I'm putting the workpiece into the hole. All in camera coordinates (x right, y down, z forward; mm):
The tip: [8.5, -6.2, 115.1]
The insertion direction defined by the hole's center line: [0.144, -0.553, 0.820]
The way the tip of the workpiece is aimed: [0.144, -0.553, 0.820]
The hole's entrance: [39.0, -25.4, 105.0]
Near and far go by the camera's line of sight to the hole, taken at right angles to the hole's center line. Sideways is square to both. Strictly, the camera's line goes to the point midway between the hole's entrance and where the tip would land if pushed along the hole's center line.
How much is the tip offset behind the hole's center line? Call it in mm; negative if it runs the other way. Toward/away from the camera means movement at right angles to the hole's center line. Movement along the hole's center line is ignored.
16
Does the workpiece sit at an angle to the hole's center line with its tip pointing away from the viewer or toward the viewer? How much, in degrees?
0°
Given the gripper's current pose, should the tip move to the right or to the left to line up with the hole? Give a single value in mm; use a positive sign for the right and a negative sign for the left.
33
